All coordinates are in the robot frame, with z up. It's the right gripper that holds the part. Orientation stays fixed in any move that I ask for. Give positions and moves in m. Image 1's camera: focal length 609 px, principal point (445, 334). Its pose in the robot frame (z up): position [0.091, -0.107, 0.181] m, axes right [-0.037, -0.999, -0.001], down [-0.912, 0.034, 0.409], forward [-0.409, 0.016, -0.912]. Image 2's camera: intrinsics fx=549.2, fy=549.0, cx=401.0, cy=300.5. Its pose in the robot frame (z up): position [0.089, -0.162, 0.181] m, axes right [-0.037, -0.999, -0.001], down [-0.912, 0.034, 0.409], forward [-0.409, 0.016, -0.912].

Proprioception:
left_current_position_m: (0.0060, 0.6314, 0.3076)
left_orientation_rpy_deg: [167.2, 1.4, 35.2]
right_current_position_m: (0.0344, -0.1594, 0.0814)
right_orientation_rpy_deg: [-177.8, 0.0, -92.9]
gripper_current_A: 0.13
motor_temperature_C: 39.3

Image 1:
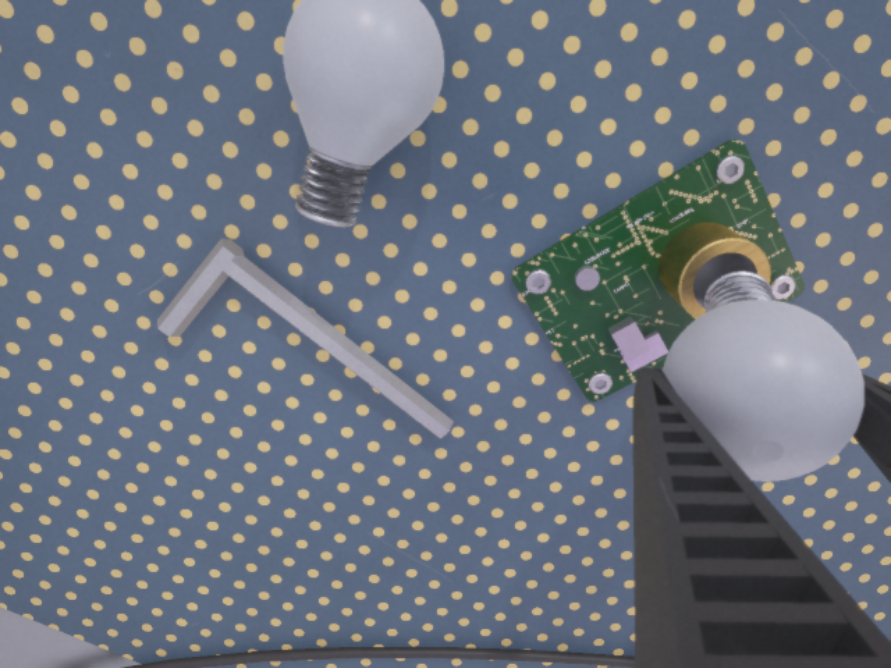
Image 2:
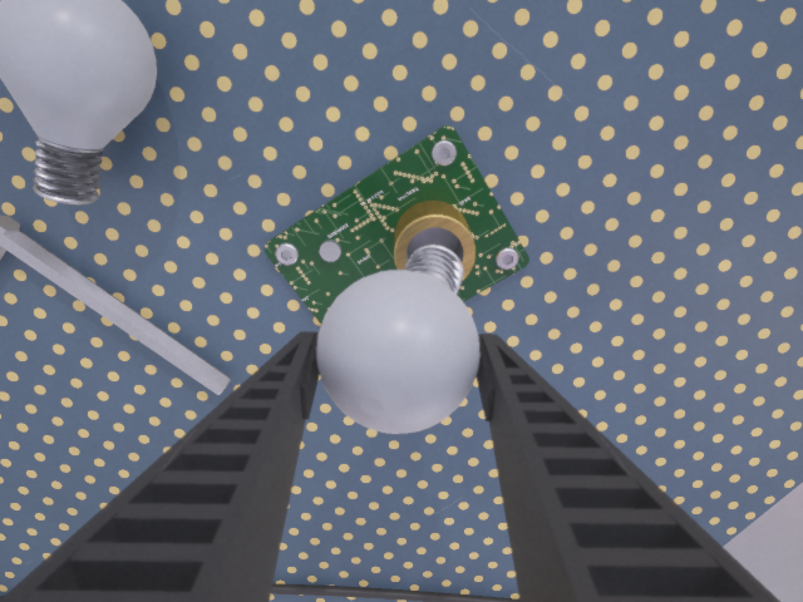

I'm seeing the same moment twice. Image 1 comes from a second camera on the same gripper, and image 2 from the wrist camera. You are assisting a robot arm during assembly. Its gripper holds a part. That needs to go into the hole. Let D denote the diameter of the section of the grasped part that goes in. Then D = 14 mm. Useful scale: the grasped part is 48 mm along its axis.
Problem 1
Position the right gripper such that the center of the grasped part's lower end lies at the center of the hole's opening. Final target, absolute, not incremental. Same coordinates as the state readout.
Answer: (0.0353, -0.1594, 0.0742)

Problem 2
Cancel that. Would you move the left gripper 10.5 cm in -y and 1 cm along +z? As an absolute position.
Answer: (0.0060, 0.5264, 0.3176)

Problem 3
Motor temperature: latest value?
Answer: 39.3 C
